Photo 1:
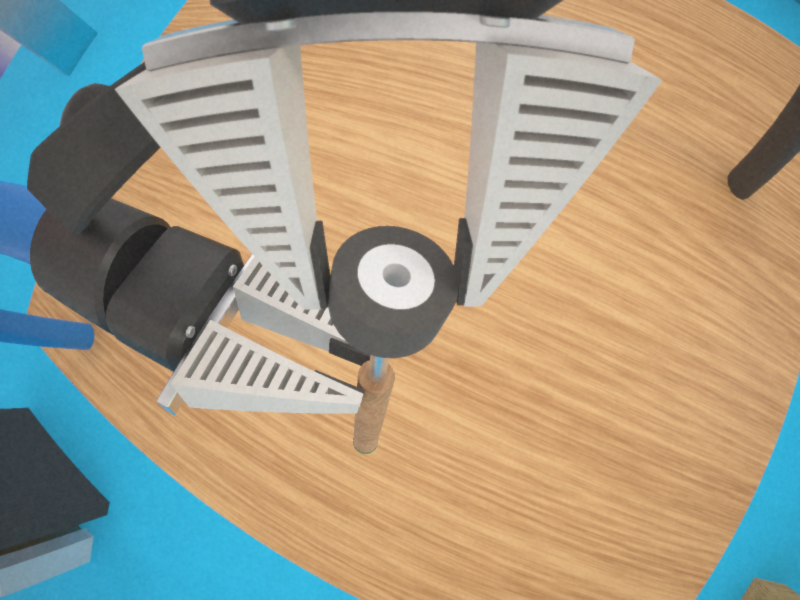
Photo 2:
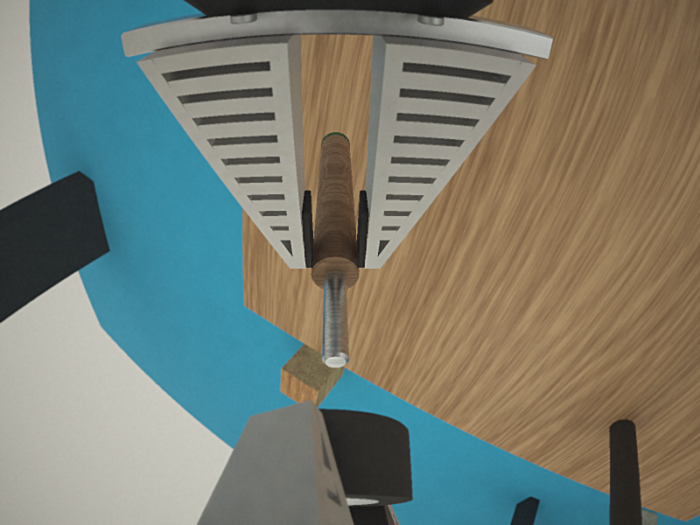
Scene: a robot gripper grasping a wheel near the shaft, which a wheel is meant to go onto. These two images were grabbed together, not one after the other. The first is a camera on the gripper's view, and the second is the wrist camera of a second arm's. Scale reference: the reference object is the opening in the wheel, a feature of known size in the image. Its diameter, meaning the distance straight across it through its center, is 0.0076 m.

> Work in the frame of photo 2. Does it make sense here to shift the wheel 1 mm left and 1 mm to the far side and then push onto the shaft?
Not yet. That move goes the wrong way. Tilt the wheel's rear end 6° to the near side, pivoting on its leading end. Shift the wheel 1 mm right and 1 mm to the far side. Then slide it straight on.
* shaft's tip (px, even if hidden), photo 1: [383, 336]
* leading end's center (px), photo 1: [386, 305]
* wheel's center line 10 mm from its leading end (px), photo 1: [392, 287]
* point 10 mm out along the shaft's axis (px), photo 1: [386, 320]
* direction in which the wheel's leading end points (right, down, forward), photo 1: [-0.20, 0.51, 0.83]
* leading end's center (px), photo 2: [331, 432]
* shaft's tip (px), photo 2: [335, 362]
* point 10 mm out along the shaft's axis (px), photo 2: [336, 397]
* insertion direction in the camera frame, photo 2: [-0.03, -0.67, 0.74]
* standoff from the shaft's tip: 19 mm
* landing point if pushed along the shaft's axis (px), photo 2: [331, 361]
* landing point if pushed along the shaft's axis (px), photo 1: [380, 338]
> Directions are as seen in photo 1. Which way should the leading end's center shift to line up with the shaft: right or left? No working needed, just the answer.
right
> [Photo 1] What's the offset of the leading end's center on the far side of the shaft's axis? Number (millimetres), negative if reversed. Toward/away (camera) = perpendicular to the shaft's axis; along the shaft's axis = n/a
-1
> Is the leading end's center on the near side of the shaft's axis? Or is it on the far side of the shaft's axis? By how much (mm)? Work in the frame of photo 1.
1 mm to the near side
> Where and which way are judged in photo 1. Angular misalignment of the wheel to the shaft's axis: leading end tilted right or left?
left
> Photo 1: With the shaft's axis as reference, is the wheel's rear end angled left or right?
right
